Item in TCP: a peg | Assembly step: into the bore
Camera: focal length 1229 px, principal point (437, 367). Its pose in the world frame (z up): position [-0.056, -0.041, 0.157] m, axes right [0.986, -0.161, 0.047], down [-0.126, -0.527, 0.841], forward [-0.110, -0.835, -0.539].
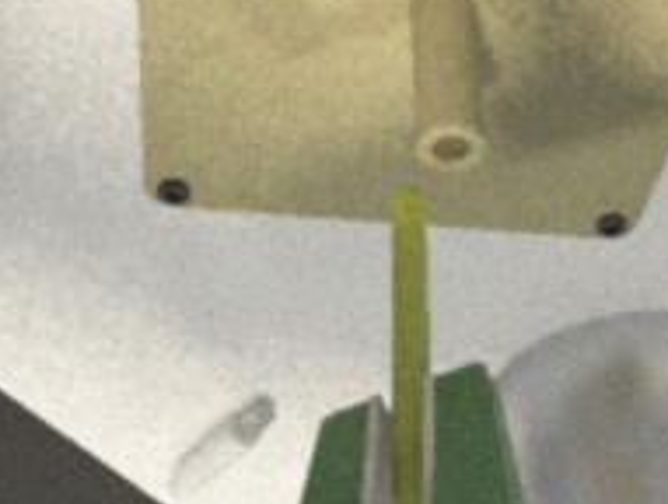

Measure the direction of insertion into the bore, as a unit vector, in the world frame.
[0.00, 0.00, -1.00]
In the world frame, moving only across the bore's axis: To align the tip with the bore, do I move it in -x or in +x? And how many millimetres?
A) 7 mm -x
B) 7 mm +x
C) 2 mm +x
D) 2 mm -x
B
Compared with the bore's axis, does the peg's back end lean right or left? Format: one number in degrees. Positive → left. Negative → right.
1
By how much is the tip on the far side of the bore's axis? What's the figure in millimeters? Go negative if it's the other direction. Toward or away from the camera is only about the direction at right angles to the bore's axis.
5
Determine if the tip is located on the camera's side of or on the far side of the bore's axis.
Far side
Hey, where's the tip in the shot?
(408, 189)
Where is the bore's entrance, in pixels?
(450, 149)
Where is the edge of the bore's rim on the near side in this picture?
(450, 135)
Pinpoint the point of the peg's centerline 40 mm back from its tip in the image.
(411, 428)
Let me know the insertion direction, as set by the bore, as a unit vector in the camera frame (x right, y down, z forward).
[-0.05, -0.84, 0.54]
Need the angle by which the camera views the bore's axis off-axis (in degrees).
47 degrees
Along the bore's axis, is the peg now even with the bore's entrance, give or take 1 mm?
No
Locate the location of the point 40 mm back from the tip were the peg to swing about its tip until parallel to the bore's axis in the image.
(419, 427)
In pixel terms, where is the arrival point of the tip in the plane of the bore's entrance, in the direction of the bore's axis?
(408, 175)
